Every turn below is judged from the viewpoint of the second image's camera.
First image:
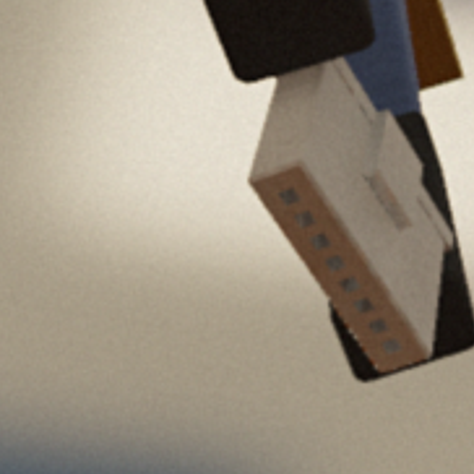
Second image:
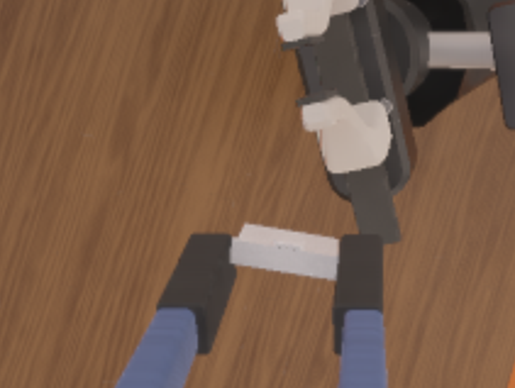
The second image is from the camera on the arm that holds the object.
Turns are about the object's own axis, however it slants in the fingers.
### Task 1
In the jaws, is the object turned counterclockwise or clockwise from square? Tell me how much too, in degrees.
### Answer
Clockwise, 10°
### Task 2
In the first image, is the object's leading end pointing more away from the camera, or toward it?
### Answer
Toward
